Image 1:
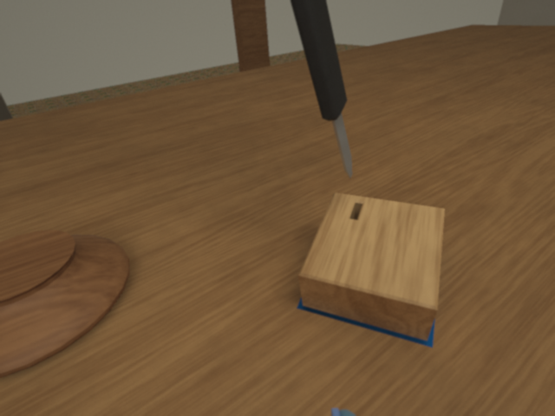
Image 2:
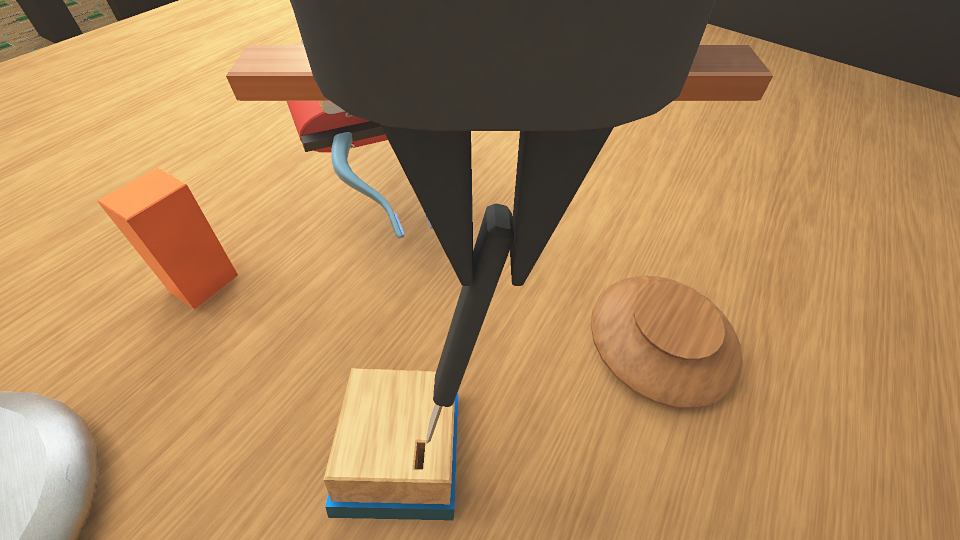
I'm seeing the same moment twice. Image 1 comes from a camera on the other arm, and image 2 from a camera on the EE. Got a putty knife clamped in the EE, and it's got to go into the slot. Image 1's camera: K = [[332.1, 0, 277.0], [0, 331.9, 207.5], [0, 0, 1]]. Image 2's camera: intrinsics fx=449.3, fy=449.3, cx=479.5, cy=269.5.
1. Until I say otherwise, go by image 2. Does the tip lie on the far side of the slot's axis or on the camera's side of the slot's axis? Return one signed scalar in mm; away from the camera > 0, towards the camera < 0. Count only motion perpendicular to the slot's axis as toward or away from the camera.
-3.1

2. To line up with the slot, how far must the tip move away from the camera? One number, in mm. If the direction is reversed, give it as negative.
3.1

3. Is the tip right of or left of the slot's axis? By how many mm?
Right, 3.3 mm

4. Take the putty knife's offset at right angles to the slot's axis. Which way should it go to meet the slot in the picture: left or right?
Left

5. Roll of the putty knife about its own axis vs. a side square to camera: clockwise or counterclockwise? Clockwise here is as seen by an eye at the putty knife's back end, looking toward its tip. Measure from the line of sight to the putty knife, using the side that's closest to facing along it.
Counterclockwise

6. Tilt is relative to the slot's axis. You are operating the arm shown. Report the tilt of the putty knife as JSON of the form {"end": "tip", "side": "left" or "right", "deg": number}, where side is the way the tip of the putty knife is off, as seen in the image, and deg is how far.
{"end": "tip", "side": "left", "deg": 10.7}

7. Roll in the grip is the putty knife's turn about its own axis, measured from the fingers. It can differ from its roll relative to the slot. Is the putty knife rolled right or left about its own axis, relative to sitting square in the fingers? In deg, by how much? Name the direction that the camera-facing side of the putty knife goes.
Right, 0.8 degrees

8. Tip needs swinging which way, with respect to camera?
Away from the camera.

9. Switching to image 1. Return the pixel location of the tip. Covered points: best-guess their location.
(351, 176)

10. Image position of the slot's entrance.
(356, 209)

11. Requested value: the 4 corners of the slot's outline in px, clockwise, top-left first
(355, 201), (362, 202), (357, 218), (349, 217)

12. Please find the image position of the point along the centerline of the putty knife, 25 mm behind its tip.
(341, 134)

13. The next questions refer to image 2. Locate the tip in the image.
(426, 439)

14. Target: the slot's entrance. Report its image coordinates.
(420, 454)

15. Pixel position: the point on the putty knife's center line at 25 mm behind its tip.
(437, 407)

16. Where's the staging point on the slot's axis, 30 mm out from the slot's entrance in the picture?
(419, 423)

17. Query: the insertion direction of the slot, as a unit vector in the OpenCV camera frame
[-0.07, 0.74, 0.67]

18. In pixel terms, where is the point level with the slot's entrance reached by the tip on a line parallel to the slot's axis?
(427, 460)

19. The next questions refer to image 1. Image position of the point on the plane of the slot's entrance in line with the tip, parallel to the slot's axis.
(350, 205)
